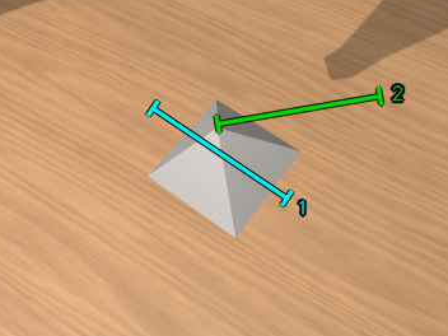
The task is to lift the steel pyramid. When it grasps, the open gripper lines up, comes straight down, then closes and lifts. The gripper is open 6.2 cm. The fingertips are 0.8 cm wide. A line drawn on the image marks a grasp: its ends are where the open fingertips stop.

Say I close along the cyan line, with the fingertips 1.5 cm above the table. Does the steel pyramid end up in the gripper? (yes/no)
no
